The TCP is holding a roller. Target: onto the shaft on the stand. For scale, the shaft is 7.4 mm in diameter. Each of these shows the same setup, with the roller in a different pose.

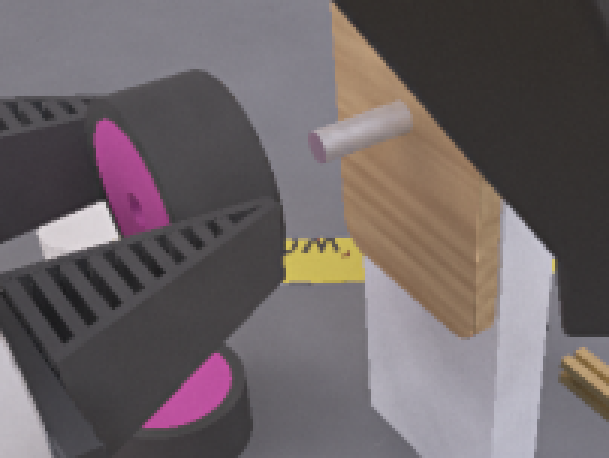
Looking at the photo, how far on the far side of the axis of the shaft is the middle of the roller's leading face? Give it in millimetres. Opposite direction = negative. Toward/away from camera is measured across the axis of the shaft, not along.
0.0
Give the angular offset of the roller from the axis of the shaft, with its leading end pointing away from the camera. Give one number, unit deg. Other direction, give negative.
0
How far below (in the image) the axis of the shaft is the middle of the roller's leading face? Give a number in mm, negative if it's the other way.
0.0
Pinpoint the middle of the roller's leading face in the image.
(232, 176)

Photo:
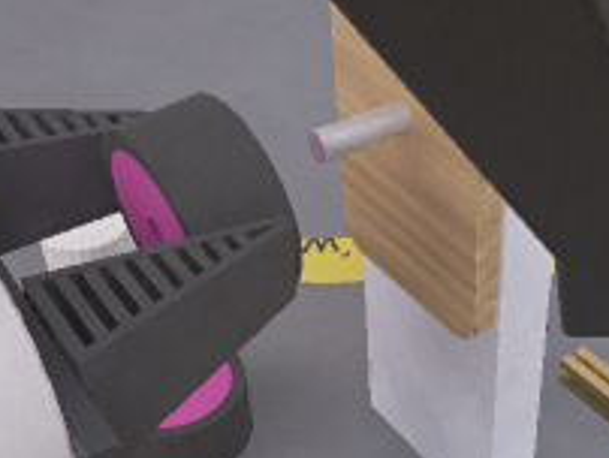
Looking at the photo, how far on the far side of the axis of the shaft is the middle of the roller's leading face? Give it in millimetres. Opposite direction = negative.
5.5
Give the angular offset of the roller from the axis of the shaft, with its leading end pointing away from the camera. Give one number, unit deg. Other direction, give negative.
-1
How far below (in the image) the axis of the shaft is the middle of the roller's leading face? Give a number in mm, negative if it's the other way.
4.0
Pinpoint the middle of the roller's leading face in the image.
(246, 192)

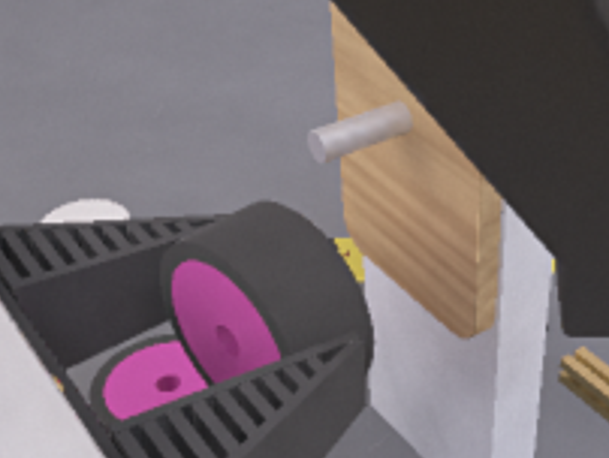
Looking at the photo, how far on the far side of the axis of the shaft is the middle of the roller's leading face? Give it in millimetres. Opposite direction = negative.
6.2
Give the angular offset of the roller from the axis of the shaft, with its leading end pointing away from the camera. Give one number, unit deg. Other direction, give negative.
9
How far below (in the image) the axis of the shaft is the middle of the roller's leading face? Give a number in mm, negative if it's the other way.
29.0
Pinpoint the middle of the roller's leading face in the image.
(304, 294)

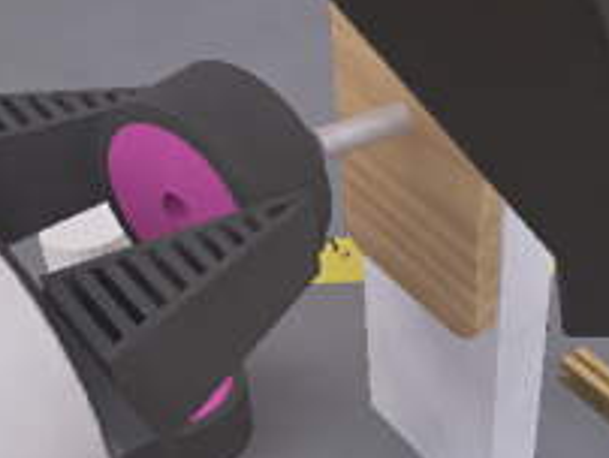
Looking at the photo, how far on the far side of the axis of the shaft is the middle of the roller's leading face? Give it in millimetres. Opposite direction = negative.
0.4
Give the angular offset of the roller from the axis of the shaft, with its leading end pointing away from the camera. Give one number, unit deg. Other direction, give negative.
16
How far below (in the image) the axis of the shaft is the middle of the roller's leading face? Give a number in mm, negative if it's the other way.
-1.8
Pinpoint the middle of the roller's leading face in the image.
(249, 161)

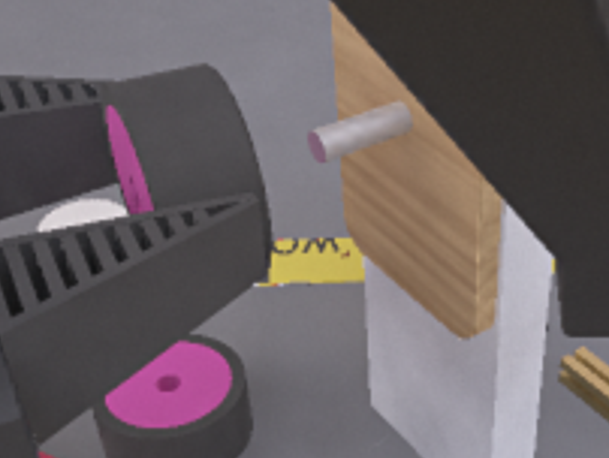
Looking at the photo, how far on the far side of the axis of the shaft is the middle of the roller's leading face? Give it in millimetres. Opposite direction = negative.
4.7
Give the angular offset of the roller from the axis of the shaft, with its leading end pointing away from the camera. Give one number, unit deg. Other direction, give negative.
-8
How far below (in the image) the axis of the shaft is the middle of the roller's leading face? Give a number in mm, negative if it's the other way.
-1.1
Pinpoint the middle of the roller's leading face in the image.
(235, 170)

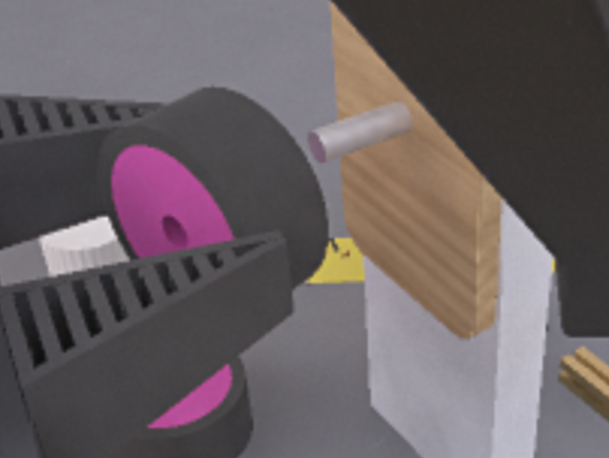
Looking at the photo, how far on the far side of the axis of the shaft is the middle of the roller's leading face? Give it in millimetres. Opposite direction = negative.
2.7
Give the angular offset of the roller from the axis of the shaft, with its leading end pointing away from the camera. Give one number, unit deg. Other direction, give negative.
14
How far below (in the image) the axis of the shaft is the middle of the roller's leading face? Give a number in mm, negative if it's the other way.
3.5
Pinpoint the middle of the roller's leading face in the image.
(251, 188)

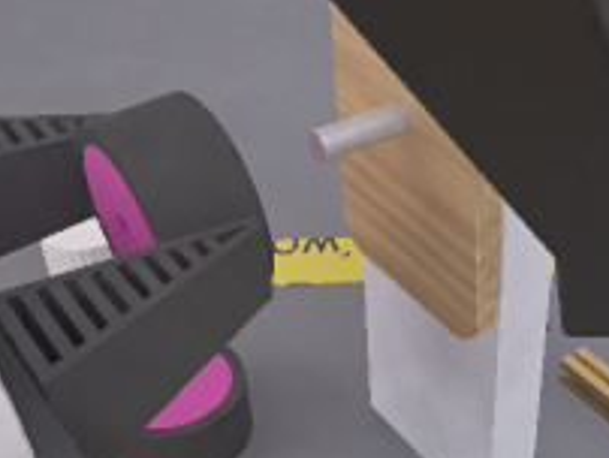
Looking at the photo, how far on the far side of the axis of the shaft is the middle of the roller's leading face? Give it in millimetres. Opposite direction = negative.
4.4
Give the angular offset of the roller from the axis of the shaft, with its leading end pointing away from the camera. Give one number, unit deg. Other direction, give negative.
-2
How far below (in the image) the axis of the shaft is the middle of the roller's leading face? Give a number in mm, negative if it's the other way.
2.6
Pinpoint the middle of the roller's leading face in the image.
(220, 194)

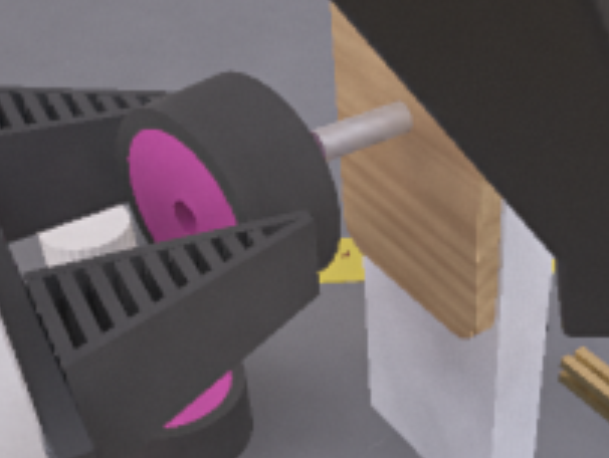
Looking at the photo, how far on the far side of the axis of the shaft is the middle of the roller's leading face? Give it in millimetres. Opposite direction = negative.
-2.8
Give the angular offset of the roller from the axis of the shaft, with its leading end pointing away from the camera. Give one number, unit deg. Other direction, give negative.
9
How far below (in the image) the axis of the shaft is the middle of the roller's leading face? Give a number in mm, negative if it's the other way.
2.3
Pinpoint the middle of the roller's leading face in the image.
(269, 175)
